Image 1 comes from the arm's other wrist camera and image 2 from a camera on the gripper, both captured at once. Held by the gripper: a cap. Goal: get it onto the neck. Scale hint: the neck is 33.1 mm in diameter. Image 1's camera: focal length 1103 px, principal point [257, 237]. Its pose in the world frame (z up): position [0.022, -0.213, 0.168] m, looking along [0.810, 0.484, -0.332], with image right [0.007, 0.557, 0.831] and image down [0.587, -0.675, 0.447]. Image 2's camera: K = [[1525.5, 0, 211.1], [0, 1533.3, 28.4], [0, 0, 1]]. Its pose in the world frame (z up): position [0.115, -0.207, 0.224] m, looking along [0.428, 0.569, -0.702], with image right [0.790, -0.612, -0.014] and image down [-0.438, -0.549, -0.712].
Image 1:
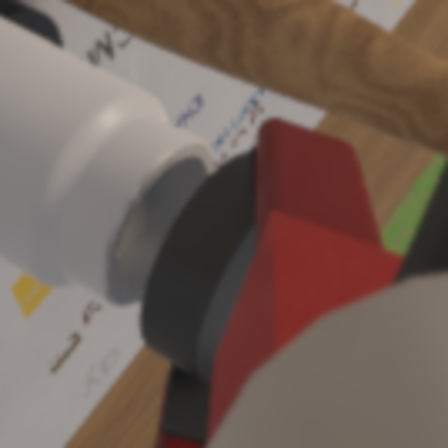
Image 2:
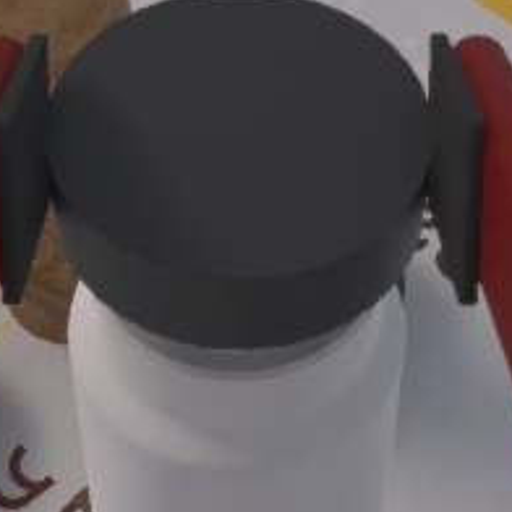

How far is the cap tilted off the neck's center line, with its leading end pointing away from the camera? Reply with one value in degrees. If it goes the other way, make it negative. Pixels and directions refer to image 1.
-1
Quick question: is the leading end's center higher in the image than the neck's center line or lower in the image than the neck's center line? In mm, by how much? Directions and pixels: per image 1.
lower, 0.4 mm
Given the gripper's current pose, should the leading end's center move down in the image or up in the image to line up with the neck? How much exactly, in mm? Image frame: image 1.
up, 0.4 mm
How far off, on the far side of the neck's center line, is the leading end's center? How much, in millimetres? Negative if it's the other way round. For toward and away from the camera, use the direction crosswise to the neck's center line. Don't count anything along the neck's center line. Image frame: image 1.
-0.4
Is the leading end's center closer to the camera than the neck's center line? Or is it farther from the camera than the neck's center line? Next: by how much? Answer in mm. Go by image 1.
closer, 0.4 mm
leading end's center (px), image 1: [206, 251]
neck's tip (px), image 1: [164, 225]
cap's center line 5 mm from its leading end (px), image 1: [230, 264]
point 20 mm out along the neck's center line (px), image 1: [258, 277]
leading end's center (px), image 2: [238, 195]
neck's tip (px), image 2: [236, 247]
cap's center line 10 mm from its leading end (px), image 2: [238, 131]
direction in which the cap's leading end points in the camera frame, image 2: [0.01, 0.72, 0.69]
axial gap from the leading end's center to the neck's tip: 9.6 mm
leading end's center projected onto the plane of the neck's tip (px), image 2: [238, 251]
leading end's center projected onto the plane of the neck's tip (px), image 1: [162, 227]
